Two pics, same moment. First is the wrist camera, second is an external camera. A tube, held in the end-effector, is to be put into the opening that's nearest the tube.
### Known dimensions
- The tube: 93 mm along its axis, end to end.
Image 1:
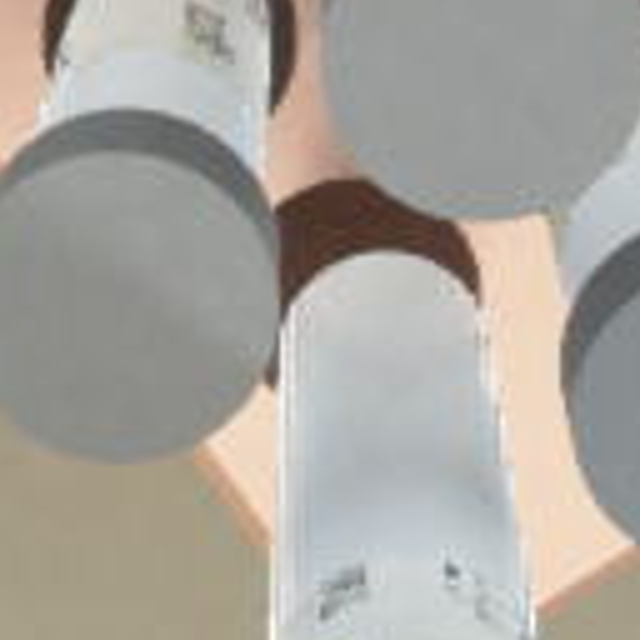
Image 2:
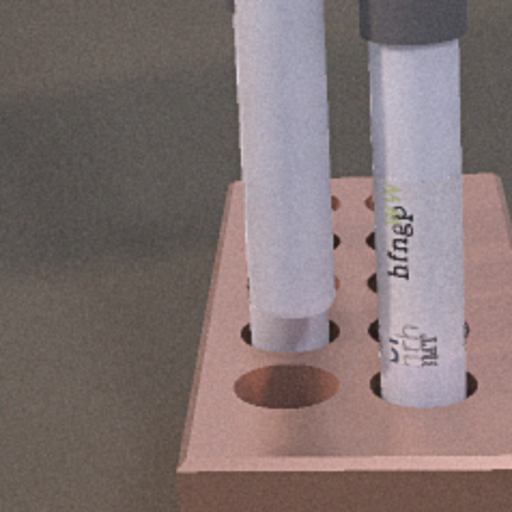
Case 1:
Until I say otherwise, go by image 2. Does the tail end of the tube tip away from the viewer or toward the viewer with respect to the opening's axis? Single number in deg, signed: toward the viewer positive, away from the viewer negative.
0
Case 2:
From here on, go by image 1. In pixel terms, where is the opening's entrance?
[356, 300]
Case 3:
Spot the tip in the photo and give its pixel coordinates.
[384, 348]
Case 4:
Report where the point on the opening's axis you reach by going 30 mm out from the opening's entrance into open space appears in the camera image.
[361, 480]
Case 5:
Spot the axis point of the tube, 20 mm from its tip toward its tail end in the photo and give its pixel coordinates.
[392, 473]
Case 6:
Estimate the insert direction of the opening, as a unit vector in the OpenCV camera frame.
[0.06, -0.27, 0.96]
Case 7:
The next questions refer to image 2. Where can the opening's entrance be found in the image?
[286, 386]
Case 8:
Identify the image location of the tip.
[293, 303]
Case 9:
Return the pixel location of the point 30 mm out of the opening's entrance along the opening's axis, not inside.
[274, 153]
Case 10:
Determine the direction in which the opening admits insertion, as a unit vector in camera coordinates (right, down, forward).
[0.08, 0.95, 0.29]
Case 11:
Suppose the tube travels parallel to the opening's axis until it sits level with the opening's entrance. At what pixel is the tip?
[297, 386]
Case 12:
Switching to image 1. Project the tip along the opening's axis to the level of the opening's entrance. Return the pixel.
[381, 289]
